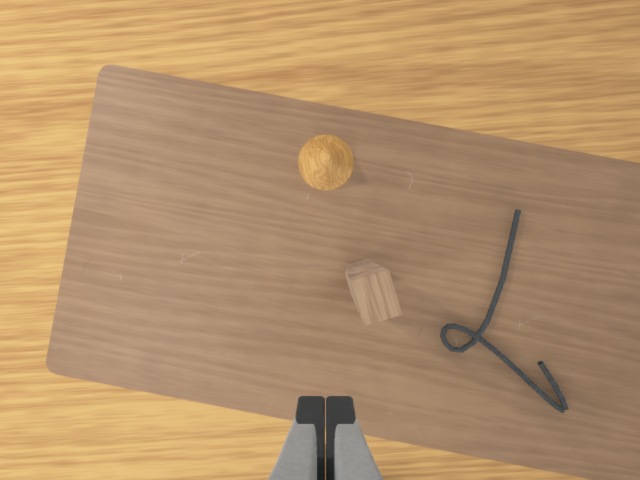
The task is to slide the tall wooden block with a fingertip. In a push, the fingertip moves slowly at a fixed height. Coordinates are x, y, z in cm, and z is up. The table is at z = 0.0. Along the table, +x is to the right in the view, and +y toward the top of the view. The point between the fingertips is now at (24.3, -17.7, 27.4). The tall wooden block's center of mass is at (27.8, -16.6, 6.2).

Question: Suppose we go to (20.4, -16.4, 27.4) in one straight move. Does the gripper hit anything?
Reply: No.

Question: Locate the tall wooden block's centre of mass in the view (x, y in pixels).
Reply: (366, 285)
